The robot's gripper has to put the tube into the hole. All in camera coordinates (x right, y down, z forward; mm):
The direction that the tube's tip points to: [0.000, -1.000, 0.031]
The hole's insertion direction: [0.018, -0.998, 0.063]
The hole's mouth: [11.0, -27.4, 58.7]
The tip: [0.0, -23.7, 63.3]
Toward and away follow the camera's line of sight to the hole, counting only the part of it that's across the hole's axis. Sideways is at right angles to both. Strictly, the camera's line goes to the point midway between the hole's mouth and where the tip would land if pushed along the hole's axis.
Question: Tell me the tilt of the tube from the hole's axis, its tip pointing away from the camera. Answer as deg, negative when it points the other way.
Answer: -1.9
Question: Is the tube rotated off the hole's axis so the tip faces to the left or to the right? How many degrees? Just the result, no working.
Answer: 0.9° left
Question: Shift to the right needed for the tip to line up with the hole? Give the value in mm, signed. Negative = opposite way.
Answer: +11
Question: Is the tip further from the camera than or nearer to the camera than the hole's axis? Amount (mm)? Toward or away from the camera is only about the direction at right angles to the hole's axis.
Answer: 4 mm further
